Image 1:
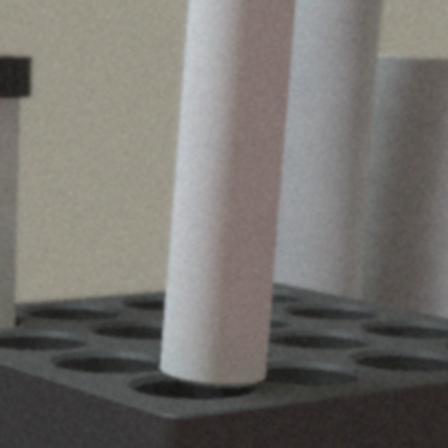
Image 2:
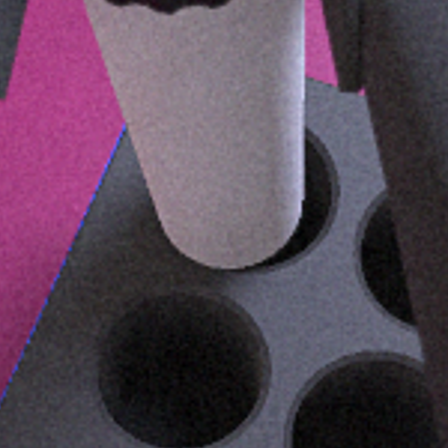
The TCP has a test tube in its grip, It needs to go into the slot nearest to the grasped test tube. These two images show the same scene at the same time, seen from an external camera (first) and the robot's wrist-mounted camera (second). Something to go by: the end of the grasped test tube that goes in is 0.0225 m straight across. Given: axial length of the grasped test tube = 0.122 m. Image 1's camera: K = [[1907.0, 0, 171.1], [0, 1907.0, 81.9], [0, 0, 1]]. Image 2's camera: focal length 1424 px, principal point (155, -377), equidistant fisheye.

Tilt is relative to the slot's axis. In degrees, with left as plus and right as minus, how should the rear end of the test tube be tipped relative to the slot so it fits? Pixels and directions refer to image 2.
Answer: -3°
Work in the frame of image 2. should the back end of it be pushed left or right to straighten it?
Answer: right
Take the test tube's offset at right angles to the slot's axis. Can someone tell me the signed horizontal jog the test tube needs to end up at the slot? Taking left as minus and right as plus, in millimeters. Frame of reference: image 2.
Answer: +3.4 mm
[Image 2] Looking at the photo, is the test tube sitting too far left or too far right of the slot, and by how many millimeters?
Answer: Too far left, 3.4 mm
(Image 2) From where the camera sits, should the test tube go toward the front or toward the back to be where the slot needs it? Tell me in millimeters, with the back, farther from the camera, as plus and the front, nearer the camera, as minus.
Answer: +2.7 mm
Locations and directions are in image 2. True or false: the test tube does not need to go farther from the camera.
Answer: False
